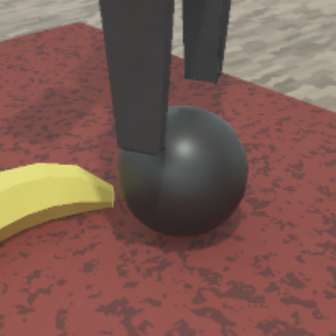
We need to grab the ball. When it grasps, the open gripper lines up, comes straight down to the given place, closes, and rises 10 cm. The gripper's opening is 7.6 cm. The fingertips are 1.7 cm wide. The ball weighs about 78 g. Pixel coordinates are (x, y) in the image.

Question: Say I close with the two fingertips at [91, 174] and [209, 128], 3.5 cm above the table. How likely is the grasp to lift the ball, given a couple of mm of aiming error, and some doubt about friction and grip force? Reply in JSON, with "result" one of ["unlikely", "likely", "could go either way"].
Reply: {"result": "could go either way"}
